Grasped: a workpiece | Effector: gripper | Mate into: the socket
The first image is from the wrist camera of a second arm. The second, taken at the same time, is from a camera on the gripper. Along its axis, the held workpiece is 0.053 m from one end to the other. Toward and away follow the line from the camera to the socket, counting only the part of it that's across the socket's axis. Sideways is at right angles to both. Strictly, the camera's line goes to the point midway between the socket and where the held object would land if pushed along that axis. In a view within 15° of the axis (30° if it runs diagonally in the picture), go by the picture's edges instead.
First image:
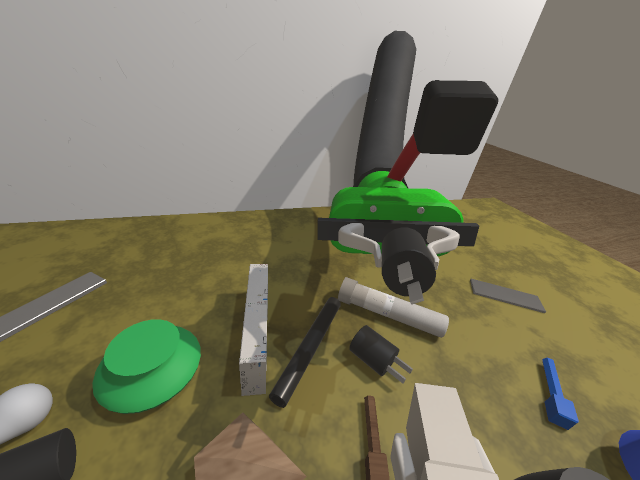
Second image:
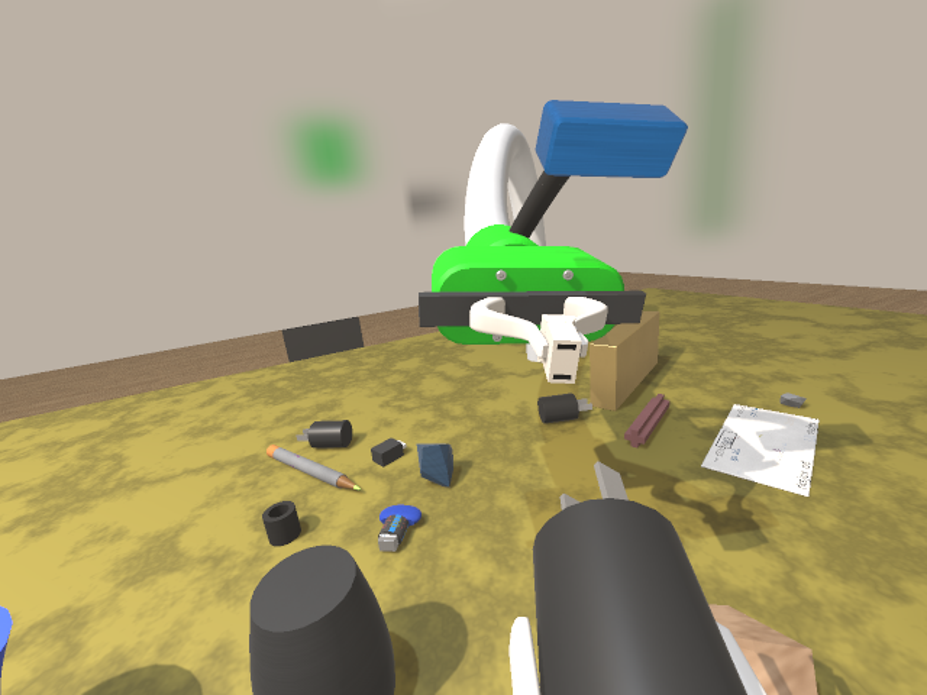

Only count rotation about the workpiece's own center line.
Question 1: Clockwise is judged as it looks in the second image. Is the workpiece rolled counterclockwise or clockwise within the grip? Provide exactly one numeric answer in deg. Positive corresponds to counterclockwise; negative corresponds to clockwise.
-29.8
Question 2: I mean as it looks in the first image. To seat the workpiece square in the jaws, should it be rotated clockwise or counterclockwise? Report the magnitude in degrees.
Clockwise, 29.8 degrees
